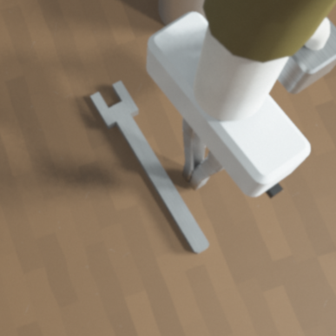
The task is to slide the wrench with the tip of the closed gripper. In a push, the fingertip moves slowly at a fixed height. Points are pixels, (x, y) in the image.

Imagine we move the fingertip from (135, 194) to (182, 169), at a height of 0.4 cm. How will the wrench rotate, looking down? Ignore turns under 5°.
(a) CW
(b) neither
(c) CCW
c
